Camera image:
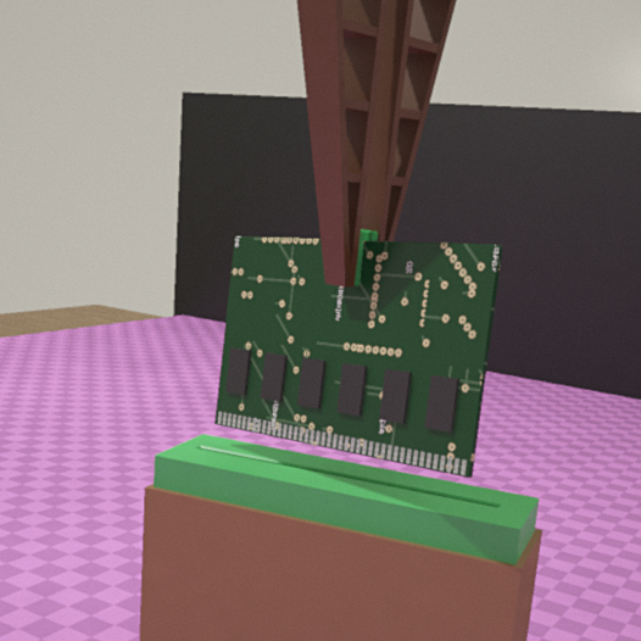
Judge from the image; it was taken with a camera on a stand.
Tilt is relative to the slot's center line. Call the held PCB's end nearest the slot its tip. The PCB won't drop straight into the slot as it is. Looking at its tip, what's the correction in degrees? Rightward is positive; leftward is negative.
+2°
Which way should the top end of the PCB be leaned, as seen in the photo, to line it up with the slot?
Left
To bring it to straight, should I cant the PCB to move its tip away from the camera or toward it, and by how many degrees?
Tip away from the camera, 10°
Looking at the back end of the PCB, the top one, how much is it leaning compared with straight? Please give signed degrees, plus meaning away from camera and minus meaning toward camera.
+10°
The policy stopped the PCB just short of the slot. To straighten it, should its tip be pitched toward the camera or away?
Its tip should be pitched away from the camera.
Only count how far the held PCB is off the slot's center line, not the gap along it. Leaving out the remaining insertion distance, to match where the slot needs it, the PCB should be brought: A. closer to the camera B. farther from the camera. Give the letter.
B
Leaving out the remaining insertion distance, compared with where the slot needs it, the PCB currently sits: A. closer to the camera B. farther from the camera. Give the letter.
A
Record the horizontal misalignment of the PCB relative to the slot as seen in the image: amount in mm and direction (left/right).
3.6 mm left
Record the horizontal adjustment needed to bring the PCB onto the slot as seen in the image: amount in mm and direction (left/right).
3.6 mm right
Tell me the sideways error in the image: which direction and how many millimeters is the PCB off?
Left, 3.6 mm
